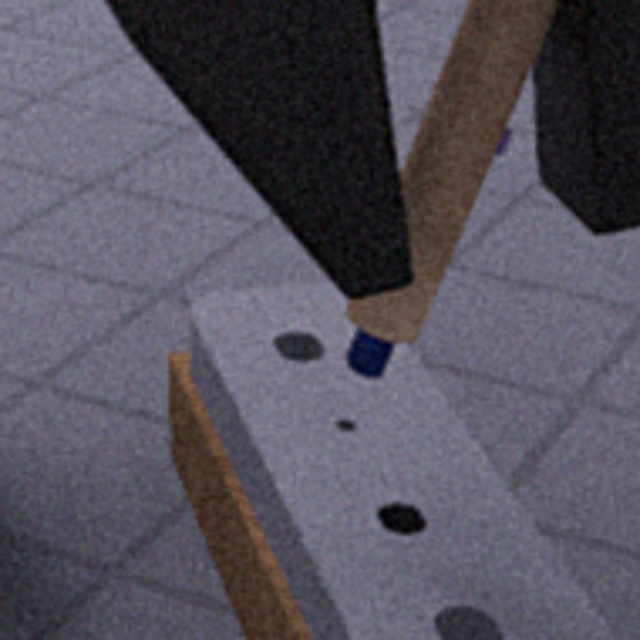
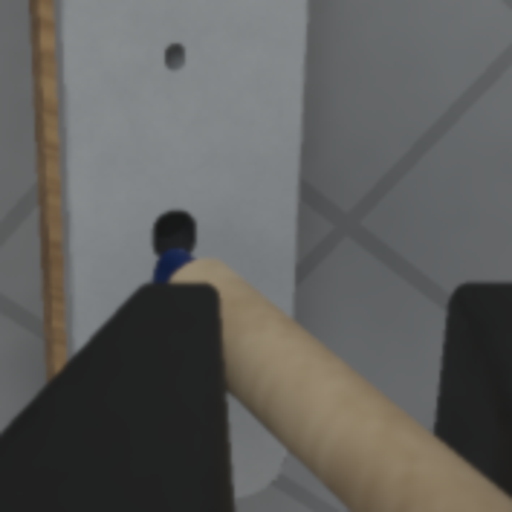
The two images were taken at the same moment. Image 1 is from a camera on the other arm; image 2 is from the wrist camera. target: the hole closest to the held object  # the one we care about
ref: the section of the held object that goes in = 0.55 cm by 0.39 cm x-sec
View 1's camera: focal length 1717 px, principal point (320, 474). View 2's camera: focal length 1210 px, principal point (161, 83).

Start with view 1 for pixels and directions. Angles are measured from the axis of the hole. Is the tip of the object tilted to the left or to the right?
The tip is tilted to the left.
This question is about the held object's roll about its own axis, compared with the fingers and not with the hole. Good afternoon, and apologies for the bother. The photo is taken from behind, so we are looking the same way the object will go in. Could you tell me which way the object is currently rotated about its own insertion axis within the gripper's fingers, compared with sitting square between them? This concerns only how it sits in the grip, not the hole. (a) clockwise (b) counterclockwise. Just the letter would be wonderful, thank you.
a
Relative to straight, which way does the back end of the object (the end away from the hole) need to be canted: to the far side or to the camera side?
Camera side
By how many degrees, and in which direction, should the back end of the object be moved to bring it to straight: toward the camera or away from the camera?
7°, toward the camera
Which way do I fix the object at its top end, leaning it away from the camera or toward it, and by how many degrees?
Toward the camera, 7°
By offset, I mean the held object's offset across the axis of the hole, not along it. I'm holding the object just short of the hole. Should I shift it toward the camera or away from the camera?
I should shift it toward the camera.
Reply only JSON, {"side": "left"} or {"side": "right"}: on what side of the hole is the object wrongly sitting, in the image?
{"side": "left"}
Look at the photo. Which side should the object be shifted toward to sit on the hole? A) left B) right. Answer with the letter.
B
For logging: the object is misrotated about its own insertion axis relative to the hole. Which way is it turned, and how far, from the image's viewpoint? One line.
clockwise 12 degrees
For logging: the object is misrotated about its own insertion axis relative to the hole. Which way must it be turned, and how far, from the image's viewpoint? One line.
counterclockwise 12 degrees
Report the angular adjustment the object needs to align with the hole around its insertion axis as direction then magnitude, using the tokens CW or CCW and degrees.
CCW 12
